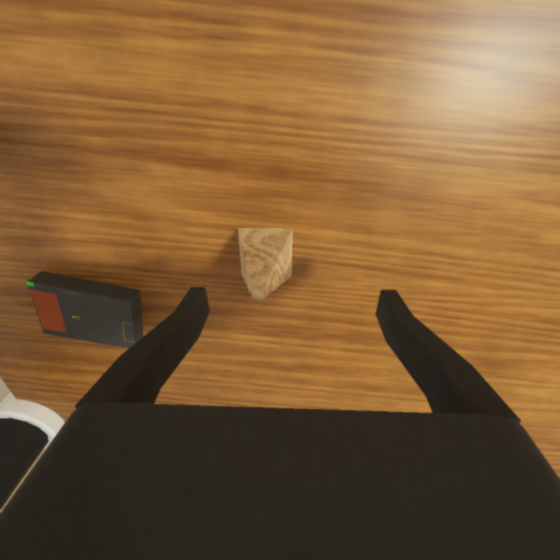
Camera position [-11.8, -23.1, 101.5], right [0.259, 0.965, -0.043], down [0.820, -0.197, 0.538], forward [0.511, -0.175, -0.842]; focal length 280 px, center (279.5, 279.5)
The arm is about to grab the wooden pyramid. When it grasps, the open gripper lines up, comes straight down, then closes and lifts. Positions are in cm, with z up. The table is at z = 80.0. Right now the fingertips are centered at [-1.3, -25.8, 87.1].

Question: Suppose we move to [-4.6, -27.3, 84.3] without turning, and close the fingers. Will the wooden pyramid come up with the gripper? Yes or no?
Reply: No
